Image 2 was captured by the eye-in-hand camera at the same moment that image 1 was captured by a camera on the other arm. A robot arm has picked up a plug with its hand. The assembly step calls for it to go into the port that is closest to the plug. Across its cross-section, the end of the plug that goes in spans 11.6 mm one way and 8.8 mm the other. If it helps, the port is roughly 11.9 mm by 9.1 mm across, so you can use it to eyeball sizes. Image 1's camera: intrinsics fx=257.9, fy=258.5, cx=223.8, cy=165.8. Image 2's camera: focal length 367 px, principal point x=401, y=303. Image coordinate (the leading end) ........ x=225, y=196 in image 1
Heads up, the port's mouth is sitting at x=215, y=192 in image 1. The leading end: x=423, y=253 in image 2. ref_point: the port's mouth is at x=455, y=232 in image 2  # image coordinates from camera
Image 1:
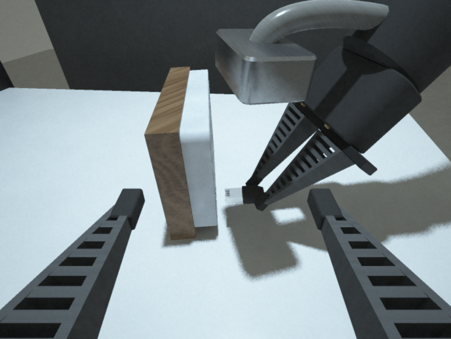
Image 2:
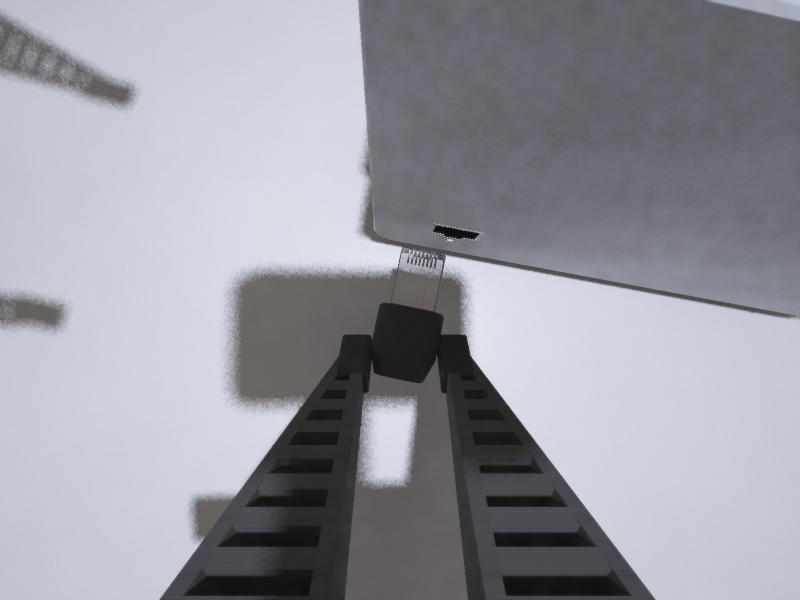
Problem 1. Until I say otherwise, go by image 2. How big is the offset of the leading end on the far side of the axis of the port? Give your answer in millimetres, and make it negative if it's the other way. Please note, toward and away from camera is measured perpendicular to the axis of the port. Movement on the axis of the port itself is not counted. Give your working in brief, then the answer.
Image 2: leading end at x=423, y=253, port at x=455, y=232
Image 1: leading end at x=225, y=196, port at x=215, y=192
Let g be the gap along the axis, d the offset away from image 2's camera, and s the offset to the right in image 2
s ≈ -7.6 mm
In image 2 it looks 6.6 mm out along the axis: 0.96 g + 0.29 d + 0.01 s = 6.6
In image 1 it looks 3.6 mm across the axis (down is positive): 0.67 d - 0.74 s = 3.6
Solving: g = 7.9 mm, d = -3.0 mm
=> -3.0
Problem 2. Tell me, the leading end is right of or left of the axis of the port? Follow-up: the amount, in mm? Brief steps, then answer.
Leading end at x=423, y=253, port at x=455, y=232
Gap along the axis ≈ 8.0 mm
Pushed straight in, it lands at x=428, y=225
Its miss has a component of 28.2 px left
Scale that way ≈ 3.7 px/mm
Offset = 28.2 / 3.7 = 7.6 mm
=> left, 7.6 mm
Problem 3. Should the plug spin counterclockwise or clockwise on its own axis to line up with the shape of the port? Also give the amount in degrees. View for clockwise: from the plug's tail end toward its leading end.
clockwise, 3°
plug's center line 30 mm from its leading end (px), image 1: x=260, y=193
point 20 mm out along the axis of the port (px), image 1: x=238, y=190
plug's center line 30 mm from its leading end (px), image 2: x=400, y=365
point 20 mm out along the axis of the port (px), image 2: x=443, y=304
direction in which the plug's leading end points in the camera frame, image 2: [0.20, -0.97, 0.10]
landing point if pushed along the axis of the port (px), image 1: x=215, y=196
